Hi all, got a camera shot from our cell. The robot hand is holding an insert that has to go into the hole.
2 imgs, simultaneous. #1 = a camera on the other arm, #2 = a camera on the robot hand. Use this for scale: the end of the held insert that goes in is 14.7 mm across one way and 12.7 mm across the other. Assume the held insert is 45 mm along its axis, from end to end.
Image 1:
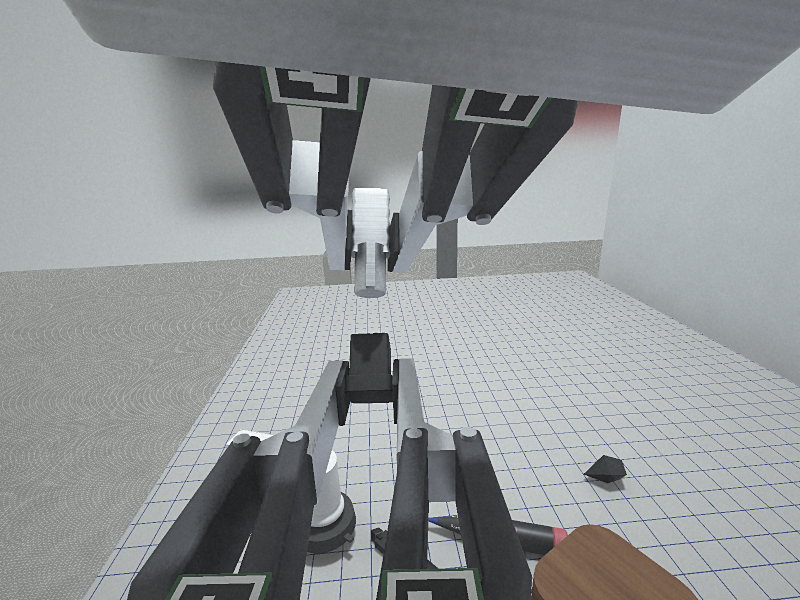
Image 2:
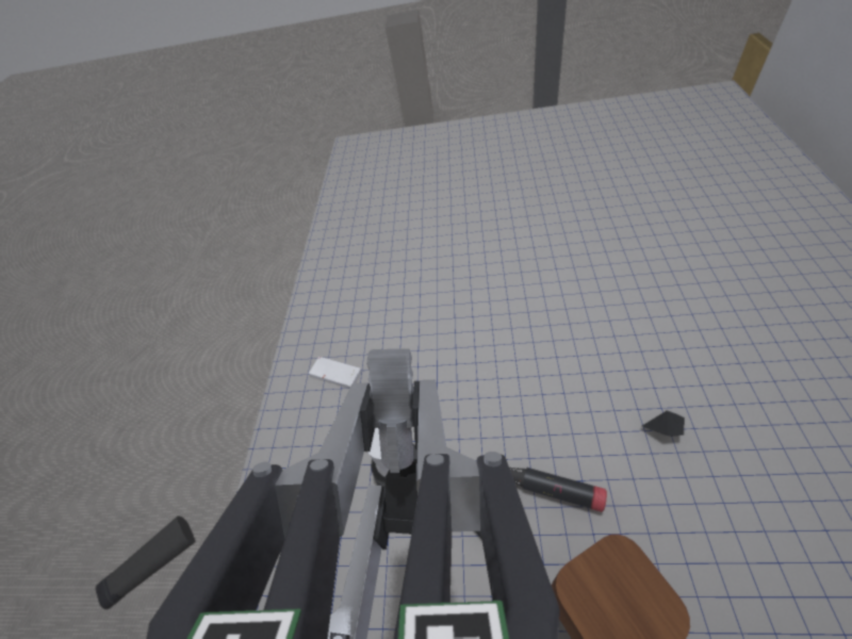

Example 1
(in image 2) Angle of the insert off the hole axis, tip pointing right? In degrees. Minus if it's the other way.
2
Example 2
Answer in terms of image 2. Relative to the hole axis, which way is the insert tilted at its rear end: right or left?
Left
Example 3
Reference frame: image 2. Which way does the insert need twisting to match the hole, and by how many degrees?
Clockwise, 6°
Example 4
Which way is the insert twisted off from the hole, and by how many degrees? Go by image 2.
Counterclockwise, 6°
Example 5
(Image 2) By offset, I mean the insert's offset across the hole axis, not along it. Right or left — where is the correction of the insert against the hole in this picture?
Right
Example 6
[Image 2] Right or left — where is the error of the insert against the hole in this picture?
Left
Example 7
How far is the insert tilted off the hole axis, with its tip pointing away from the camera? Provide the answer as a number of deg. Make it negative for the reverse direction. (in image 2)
10
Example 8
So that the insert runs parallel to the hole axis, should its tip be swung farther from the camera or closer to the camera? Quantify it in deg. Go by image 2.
10° closer
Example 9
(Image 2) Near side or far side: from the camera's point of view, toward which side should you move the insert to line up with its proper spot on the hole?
Far side
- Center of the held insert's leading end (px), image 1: (370, 293)
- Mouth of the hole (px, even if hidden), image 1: (371, 341)
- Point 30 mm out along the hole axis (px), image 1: (372, 280)
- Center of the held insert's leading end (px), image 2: (397, 460)
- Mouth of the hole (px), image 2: (407, 467)
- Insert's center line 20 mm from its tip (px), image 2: (393, 414)
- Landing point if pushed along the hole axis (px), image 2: (398, 490)
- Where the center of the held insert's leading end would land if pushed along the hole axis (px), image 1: (369, 323)
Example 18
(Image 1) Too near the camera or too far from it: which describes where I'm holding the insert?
Too near the camera.
